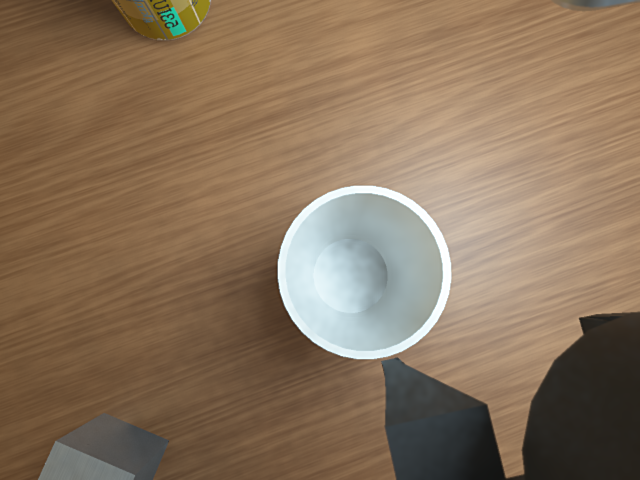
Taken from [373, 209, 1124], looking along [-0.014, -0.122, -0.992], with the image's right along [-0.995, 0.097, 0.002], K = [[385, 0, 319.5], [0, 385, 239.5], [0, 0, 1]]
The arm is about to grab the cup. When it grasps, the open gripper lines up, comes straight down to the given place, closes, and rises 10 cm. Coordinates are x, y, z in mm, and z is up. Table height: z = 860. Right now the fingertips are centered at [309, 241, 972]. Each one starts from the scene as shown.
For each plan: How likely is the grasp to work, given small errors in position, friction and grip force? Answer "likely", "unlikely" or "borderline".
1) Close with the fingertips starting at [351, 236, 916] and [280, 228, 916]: unlikely
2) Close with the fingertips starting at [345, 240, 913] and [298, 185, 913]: unlikely
